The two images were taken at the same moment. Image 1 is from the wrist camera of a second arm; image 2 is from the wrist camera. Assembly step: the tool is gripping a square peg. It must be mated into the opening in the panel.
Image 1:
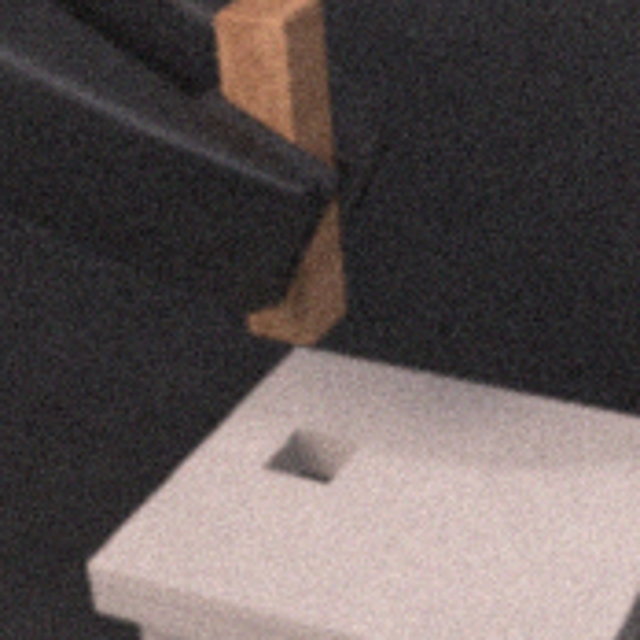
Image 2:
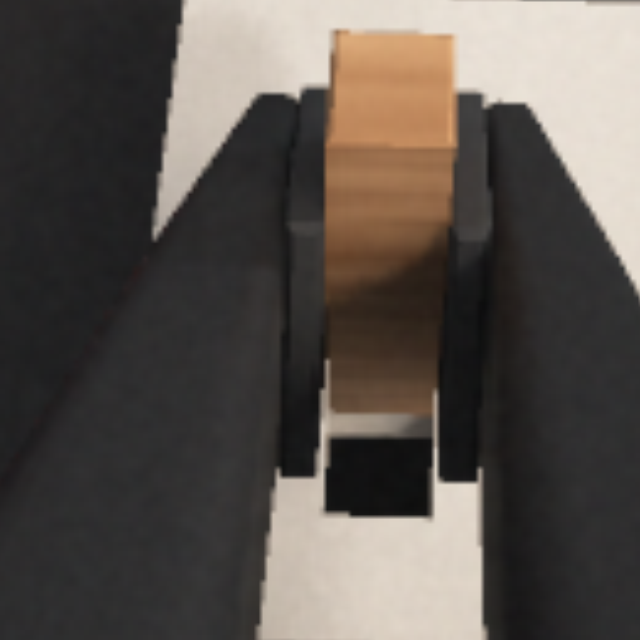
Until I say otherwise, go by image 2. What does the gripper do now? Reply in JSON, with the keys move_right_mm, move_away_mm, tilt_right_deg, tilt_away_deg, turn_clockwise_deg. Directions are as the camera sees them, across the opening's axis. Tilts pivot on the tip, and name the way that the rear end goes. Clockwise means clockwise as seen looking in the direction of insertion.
{"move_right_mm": 0.0, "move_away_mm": 0.3, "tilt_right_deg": 0, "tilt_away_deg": 0, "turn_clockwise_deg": 0}
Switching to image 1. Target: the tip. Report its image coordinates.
[298, 324]
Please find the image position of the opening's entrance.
[313, 455]
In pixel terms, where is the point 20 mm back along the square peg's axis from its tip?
[281, 146]
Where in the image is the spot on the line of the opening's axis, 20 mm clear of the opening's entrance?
[297, 291]
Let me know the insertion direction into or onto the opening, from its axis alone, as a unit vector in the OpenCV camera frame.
[0.02, 0.88, 0.47]
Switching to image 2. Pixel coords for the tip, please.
[383, 362]
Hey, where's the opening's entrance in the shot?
[379, 458]
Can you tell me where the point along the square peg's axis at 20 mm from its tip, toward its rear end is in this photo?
[388, 213]
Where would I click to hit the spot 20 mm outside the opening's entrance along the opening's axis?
[384, 331]
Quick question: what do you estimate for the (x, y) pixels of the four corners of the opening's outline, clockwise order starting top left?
[328, 400], [435, 404], [433, 518], [321, 514]
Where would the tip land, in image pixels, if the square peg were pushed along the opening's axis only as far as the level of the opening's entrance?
[379, 462]
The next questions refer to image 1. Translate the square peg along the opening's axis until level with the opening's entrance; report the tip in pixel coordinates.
[311, 454]
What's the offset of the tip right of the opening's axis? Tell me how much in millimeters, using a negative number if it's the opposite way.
-0.2
